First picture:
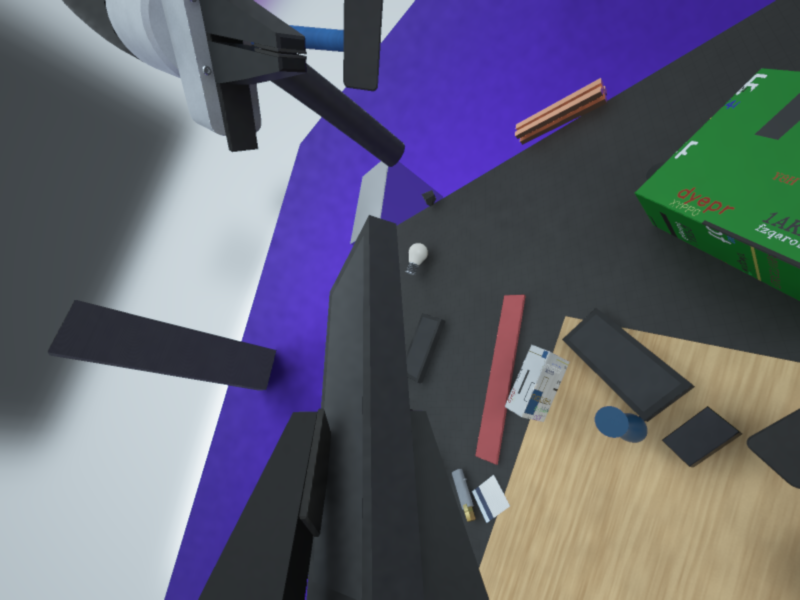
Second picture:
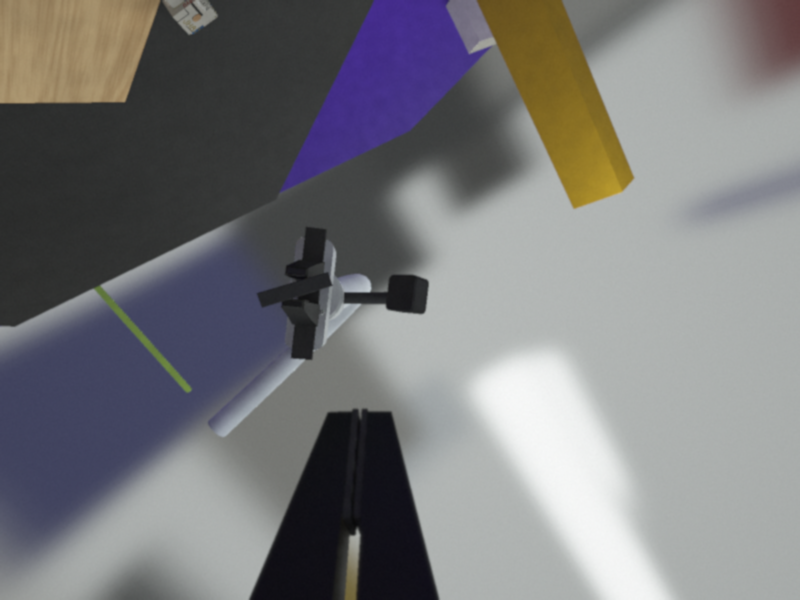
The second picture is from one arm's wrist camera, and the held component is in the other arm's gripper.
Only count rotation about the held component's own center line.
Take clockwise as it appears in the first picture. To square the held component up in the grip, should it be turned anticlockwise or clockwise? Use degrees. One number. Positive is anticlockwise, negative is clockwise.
25
